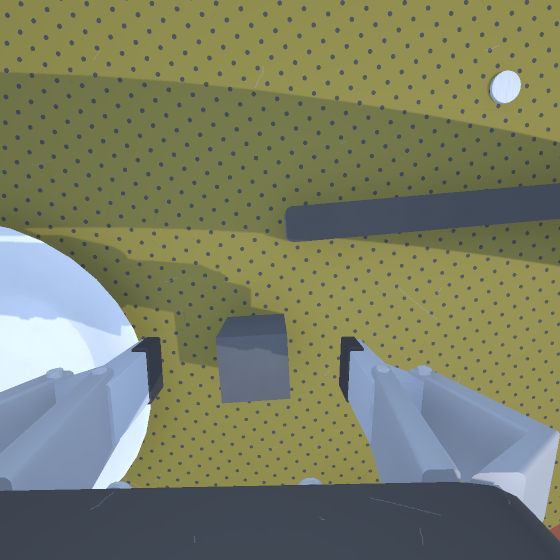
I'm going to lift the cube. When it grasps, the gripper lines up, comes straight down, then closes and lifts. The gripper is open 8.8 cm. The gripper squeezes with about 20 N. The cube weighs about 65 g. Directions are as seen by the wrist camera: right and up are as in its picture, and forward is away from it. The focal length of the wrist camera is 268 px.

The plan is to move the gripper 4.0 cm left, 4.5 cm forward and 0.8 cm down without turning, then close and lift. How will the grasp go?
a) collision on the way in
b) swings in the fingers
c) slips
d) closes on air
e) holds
a

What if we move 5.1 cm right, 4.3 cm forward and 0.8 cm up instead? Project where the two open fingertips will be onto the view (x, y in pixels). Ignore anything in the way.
(270, 329) and (403, 329)

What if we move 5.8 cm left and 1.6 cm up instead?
(44, 329) and (224, 329)

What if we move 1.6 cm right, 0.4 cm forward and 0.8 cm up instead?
(198, 343) and (369, 343)

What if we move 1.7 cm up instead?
(162, 328) and (340, 328)

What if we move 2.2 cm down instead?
(163, 407) and (340, 405)

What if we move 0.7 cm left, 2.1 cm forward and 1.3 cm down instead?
(167, 373) and (320, 372)

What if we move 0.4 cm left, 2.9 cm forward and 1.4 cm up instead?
(176, 324) and (322, 323)

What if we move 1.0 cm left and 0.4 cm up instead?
(142, 354) and (320, 353)
